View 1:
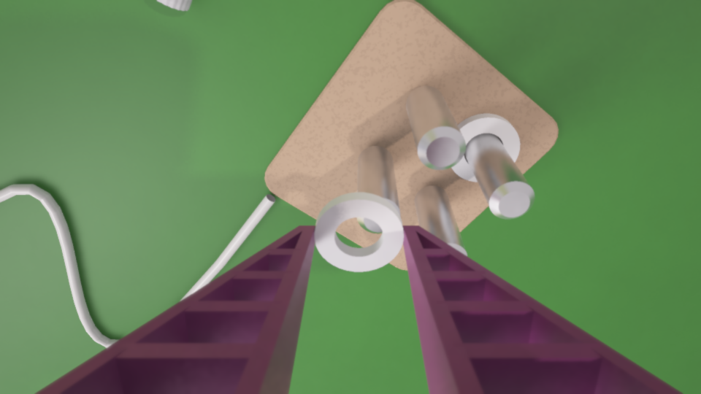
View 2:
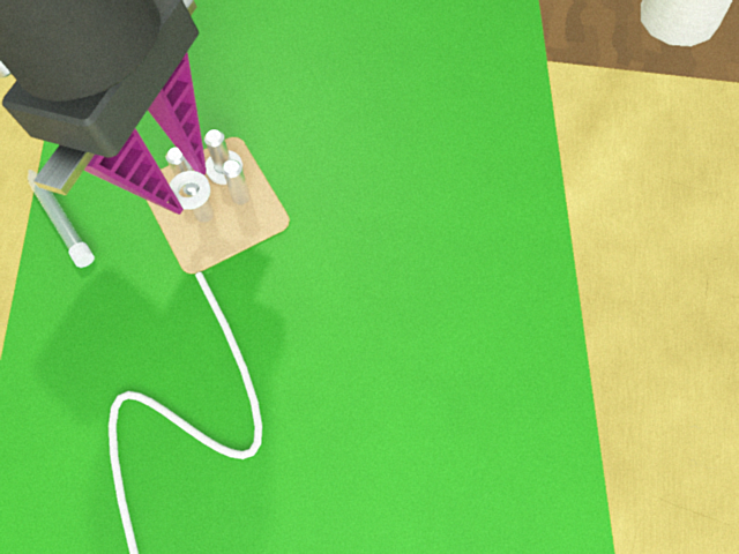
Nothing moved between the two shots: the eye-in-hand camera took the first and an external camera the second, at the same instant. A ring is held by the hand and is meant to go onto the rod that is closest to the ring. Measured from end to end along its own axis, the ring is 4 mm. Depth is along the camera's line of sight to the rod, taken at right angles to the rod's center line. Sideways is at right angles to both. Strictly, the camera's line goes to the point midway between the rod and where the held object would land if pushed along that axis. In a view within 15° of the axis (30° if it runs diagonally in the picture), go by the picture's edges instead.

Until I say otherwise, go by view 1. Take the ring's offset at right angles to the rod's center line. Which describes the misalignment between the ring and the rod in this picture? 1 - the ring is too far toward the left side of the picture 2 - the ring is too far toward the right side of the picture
1

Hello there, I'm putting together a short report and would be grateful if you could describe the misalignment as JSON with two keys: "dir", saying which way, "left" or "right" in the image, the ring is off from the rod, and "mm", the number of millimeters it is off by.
{"dir": "left", "mm": 5.7}

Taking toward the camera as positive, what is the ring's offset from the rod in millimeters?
-1.8 mm

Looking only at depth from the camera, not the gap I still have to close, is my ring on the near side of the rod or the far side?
It's on the far side.

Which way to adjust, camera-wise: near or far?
Near.
